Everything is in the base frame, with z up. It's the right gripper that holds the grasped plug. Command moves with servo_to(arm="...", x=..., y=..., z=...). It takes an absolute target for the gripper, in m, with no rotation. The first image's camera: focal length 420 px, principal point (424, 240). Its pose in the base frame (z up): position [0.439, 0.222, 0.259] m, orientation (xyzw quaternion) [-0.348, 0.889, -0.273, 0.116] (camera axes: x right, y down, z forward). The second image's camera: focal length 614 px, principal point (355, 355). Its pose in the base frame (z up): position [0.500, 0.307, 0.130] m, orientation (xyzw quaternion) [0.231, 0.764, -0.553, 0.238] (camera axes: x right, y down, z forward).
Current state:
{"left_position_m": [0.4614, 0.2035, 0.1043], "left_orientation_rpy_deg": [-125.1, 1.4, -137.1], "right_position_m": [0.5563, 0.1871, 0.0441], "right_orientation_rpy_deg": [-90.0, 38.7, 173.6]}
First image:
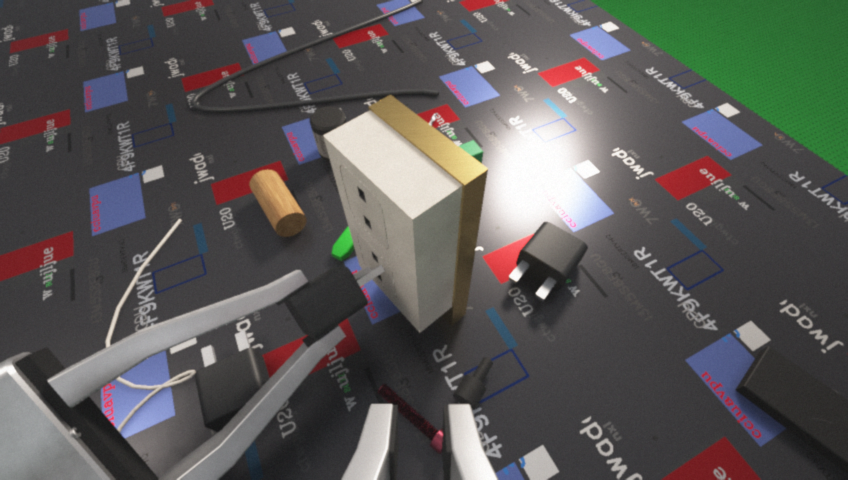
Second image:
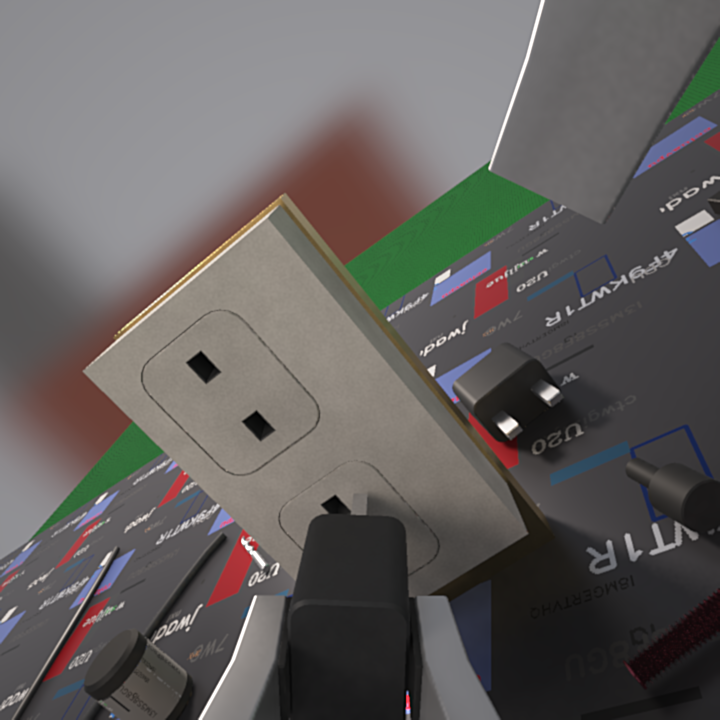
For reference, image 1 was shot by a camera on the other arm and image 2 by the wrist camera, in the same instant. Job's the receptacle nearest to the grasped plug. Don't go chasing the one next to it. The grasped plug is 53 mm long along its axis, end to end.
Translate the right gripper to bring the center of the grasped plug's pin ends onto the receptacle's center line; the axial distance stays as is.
servo_to(arm="right", x=0.5563, y=0.1871, z=0.0441)
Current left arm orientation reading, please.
[-125.1, 1.4, -137.1]
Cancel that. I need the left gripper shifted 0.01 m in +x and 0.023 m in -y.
servo_to(arm="left", x=0.4714, y=0.1805, z=0.1043)
